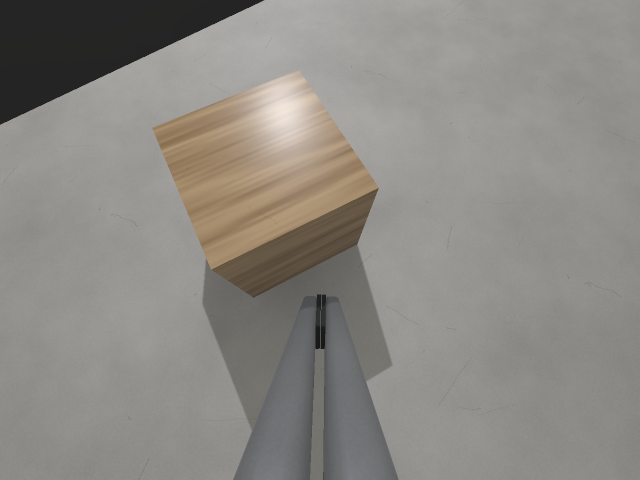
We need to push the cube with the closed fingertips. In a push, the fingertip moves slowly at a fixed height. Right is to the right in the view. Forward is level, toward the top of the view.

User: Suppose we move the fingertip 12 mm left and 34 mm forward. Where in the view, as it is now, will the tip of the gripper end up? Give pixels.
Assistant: [293, 230]

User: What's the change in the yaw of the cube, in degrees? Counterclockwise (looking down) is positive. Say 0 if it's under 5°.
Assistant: 0

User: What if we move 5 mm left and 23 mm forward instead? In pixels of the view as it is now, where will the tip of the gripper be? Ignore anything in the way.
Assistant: [310, 253]

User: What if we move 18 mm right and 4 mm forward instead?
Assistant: [362, 294]

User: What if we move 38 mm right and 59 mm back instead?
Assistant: [427, 475]

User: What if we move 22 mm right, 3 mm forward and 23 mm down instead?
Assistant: [364, 304]
